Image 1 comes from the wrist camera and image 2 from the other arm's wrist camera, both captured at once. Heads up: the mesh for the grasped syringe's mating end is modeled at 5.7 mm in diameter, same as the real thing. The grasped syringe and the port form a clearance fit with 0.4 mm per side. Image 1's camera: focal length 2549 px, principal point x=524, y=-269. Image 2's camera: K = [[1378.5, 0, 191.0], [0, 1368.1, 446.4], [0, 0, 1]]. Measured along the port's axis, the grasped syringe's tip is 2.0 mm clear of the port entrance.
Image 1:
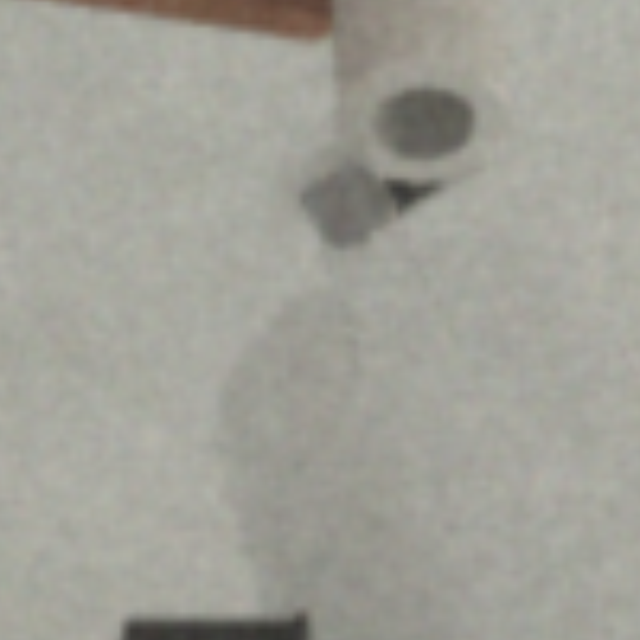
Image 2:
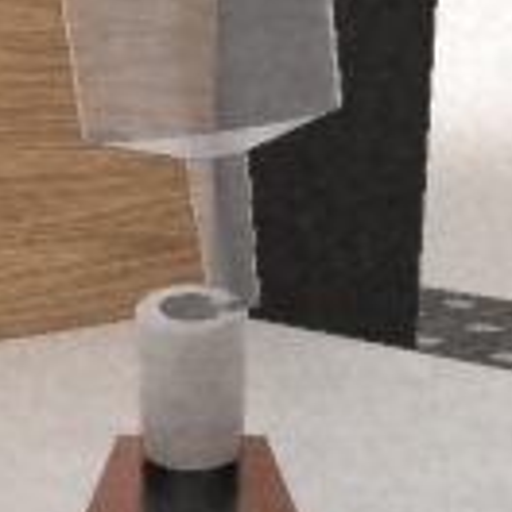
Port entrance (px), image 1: x=424, y=124
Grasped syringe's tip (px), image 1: x=337, y=171
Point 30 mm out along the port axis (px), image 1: x=448, y=539
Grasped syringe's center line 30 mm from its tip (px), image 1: x=485, y=568
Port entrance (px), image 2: x=191, y=306
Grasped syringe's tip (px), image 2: x=235, y=305
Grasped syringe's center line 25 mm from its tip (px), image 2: x=200, y=34
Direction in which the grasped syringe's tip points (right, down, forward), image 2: [0.13, 0.94, 0.32]
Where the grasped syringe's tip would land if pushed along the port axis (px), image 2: x=234, y=324
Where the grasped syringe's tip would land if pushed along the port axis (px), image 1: x=336, y=148
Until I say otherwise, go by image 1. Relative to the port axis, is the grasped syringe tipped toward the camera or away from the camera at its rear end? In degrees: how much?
Toward, 1 degree
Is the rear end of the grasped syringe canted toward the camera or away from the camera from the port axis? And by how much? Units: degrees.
Toward, 1 degree
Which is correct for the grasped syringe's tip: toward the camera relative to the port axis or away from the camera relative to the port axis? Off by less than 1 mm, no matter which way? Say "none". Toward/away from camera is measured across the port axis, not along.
Away
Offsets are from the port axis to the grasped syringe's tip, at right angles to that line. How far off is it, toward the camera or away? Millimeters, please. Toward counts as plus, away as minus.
-2 mm
